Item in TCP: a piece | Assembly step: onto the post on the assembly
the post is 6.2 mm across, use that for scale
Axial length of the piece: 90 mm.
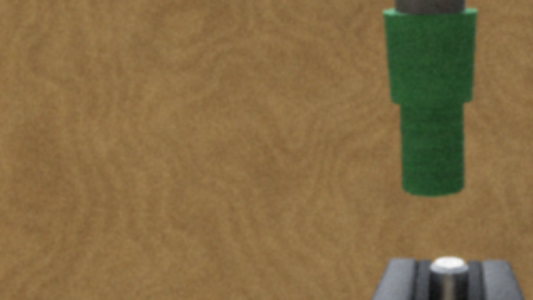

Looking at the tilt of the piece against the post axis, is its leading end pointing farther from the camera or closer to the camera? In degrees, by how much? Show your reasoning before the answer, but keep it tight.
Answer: If it were straight, the piece would be seen about 76° from end-on
It's seen about 74° from end-on
Its back end leans 76 - 74 = 2° closer to the camera, so its leading end points farther from the camera
So: Farther, 2°
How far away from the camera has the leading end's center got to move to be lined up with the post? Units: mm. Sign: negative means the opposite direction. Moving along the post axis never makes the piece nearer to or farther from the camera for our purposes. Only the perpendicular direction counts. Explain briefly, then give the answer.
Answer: Leading end at (433, 188), post at (449, 262)
Gap along the axis ≈ 11.9 mm
Pushed straight on, it lands at (432, 256)
Its miss has a component of 5.4 px farther from the camera
Scale that way ≈ 1.87 px/mm
Offset = 5.4 / 1.87 = 2.9 mm
So: -2.9
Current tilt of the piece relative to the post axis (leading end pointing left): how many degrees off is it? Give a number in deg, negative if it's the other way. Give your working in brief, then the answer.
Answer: Leading end at (433, 188)
30 mm back along its center line: (429, 5)
If it were straight, that would be at (436, 5)
The difference has a component of 6.0 px left
At about 6.33 px/mm, that's 6.0 / 6.33 = 0.9 mm
Its back end leans asin(0.9 / 30) = 2° that way, so its leading end points right
So: -2
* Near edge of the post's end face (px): (449, 266)
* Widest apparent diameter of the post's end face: 27 px
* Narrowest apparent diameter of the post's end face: 8 px
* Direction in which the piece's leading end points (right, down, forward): [0.01, 0.96, 0.28]
